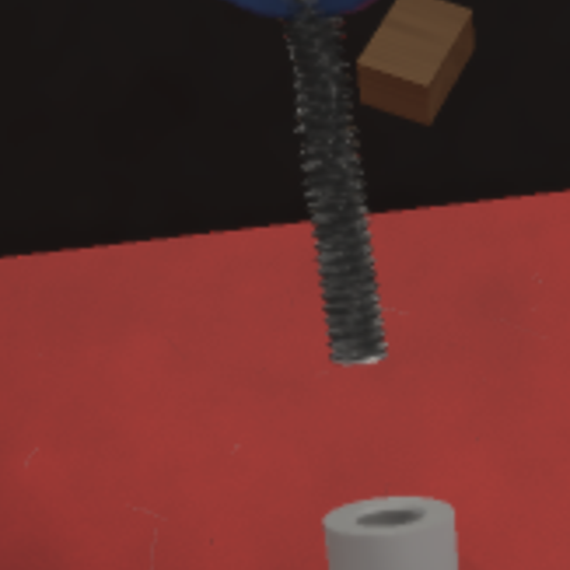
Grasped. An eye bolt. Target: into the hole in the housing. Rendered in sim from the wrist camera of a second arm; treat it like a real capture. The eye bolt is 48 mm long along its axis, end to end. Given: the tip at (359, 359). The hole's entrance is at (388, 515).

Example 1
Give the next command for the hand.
Move the eye bolt 0.001 m right and 0.007 m towards the camera. Then guide it straight in.
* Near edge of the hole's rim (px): (389, 524)
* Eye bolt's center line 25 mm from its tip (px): (312, 28)
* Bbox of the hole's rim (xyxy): [355, 505, 421, 525]
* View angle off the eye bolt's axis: 78 degrees
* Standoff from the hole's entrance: 0.011 m
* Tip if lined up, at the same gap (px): (374, 375)
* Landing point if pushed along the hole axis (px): (374, 492)
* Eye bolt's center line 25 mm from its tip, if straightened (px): (323, 28)
